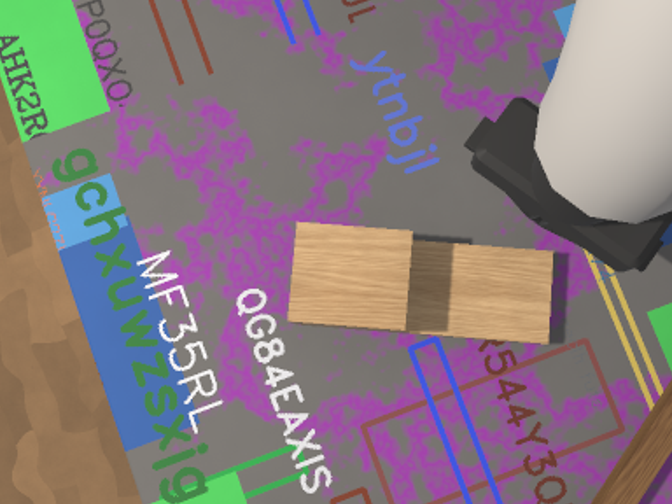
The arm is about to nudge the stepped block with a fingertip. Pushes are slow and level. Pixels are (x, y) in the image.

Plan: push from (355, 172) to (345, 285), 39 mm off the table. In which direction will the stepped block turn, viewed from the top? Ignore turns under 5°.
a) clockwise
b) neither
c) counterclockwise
c

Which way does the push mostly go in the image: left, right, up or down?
down
